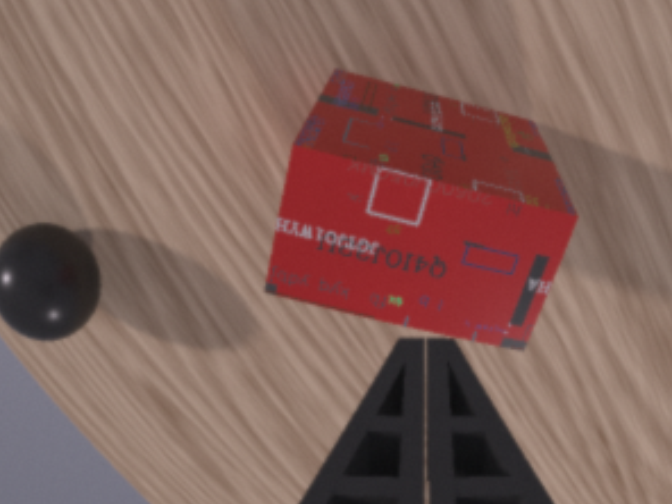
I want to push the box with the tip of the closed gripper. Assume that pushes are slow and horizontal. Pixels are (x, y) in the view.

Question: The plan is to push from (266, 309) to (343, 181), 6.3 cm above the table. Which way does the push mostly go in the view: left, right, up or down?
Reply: up

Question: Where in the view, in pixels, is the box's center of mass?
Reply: (418, 194)

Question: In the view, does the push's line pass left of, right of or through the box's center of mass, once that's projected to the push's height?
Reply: Left of it

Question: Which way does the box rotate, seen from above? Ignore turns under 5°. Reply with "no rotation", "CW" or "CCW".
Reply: CW
